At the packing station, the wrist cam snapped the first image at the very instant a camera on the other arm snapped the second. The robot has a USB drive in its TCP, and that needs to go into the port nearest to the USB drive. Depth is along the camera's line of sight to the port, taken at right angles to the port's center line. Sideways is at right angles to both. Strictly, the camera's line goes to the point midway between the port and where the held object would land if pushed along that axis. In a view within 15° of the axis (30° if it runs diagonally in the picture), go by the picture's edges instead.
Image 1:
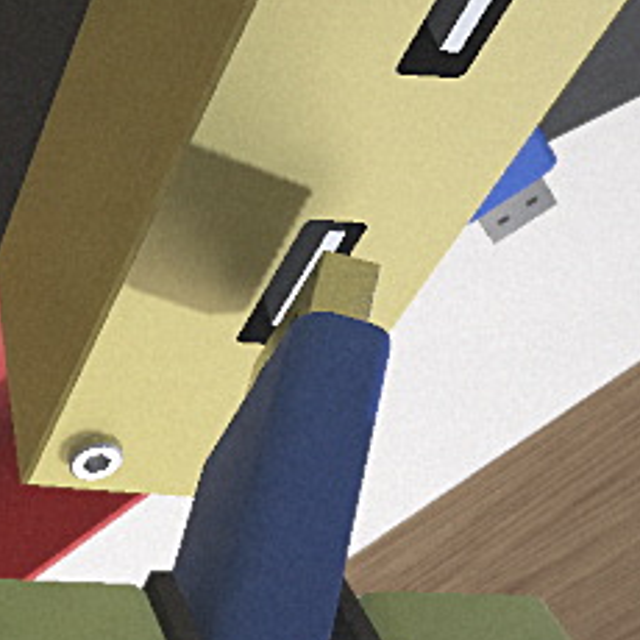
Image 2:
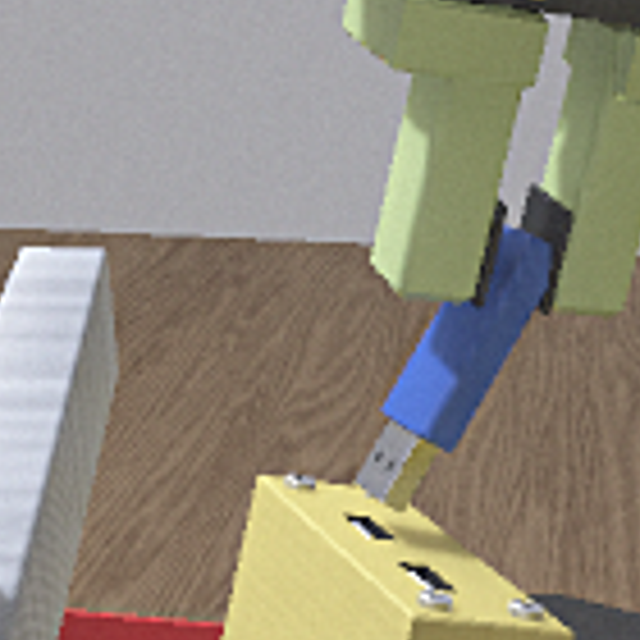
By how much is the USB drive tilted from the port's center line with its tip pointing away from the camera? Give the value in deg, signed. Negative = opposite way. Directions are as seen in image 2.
-9

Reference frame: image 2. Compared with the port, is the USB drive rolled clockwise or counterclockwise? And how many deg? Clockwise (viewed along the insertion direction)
1° counterclockwise

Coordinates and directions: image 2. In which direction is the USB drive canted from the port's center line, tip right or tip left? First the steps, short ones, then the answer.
Tip at (377, 498)
30 mm back along its center line: (472, 334)
If it were straight, that would be at (418, 314)
The difference has a component of 56.8 px right
At about 6.29 px/mm, that's 56.8 / 6.29 = 9.0 mm
Its back end leans asin(9.0 / 30) = 17° that way, so its tip points left
=> left
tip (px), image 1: (314, 316)
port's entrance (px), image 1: (298, 285)
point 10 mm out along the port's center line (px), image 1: (323, 364)
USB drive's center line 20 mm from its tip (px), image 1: (273, 474)
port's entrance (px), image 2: (368, 527)
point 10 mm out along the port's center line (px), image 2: (382, 466)
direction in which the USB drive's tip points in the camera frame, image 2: [-0.50, 0.86, -0.11]
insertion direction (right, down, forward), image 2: [-0.22, 0.97, 0.05]
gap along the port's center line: 4.9 mm
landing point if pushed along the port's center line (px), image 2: (370, 528)
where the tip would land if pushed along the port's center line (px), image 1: (302, 278)
